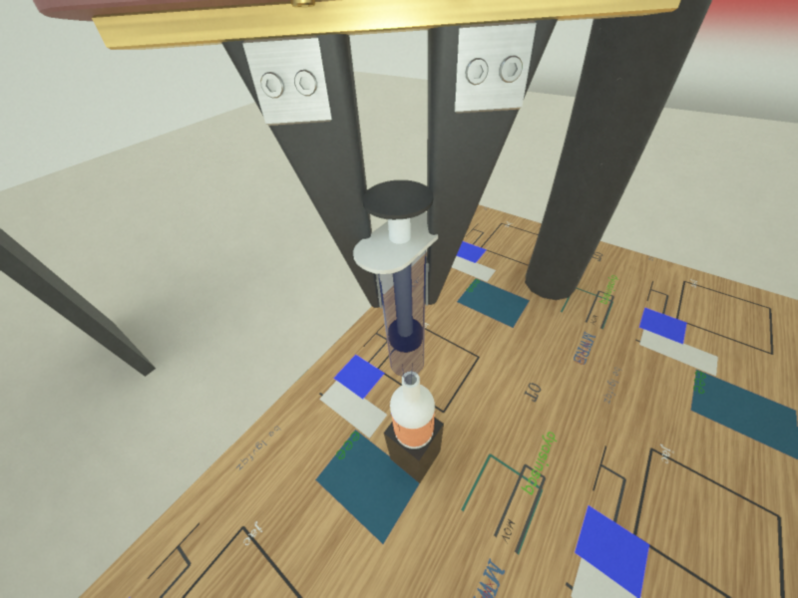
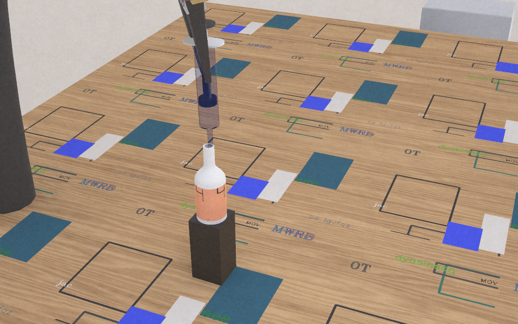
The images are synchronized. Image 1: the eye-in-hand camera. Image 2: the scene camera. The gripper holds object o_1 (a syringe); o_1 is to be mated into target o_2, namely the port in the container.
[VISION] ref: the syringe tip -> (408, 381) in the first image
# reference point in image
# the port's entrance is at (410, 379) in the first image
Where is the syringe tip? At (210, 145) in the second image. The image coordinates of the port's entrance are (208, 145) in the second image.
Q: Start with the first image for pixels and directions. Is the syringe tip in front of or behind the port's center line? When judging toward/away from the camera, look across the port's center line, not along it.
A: In front

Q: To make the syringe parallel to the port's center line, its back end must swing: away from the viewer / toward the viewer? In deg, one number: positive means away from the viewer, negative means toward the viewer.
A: -1

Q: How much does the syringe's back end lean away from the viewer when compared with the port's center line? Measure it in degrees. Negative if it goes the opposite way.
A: 1

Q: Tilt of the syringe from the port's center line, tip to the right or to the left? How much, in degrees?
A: Left, 1°

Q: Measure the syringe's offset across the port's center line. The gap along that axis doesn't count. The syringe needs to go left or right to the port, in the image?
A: Right

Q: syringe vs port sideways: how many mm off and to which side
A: 1.5 mm, left

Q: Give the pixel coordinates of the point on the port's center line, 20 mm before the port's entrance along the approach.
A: (409, 361)

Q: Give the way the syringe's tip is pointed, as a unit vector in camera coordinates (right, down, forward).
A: [0.05, 0.69, 0.73]

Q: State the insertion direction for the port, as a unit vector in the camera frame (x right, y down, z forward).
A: [0.06, 0.67, 0.74]

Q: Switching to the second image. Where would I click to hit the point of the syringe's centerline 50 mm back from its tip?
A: (207, 94)

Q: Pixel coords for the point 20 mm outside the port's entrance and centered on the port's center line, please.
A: (207, 126)

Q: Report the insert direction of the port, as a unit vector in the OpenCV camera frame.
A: [0.00, 0.86, 0.51]

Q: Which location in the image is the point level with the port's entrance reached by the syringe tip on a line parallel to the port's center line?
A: (210, 146)

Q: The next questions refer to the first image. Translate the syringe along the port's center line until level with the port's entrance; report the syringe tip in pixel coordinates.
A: (408, 382)

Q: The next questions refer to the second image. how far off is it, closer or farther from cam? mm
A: closer, 1.1 mm

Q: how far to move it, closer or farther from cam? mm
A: farther, 1.1 mm
